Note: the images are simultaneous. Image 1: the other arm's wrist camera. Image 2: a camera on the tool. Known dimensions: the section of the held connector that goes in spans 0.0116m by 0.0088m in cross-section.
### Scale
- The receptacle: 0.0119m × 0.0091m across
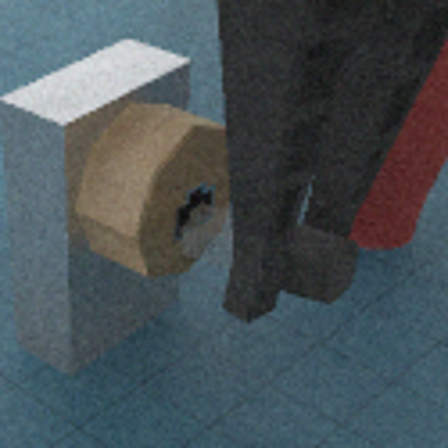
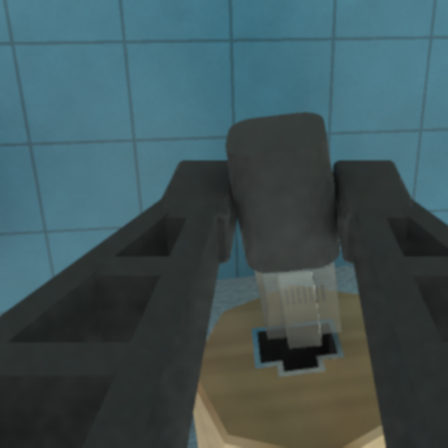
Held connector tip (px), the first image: [195, 230]
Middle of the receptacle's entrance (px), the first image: [194, 213]
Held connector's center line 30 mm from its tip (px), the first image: [322, 267]
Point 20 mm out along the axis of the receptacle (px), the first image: [271, 246]
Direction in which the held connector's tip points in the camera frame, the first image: [-0.80, -0.31, 0.51]
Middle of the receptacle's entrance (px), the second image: [296, 342]
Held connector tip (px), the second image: [304, 320]
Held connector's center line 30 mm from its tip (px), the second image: [280, 160]
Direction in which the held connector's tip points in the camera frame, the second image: [0.12, 0.88, 0.45]
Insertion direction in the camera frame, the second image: [0.04, 0.93, 0.38]
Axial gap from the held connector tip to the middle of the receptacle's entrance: 1.8 mm
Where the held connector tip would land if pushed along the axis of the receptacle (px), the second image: [304, 329]
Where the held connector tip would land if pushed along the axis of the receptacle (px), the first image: [188, 227]
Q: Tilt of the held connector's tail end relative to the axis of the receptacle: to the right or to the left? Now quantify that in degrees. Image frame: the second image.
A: Left, 4.8°
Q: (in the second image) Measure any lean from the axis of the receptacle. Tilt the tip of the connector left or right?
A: Left
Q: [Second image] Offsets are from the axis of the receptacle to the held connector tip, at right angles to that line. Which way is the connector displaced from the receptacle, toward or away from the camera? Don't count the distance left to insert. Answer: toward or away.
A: away
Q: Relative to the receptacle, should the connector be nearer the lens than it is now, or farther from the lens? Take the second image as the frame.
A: Nearer
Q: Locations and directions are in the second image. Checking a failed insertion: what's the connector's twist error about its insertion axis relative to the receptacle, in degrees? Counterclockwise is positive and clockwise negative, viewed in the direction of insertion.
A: -7.1°
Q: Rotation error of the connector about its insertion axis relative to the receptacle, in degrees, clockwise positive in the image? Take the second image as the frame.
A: +7.1
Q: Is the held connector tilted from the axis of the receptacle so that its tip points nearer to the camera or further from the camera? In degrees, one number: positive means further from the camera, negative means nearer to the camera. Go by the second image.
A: 5.0
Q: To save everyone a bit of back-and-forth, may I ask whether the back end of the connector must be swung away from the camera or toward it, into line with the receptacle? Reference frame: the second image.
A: Away
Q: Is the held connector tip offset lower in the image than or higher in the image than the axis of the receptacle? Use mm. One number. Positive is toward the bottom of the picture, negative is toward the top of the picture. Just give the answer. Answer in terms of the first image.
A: 3.2
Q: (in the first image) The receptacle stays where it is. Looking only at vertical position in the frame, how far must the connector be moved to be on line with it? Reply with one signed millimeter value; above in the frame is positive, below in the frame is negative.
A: +3.2 mm
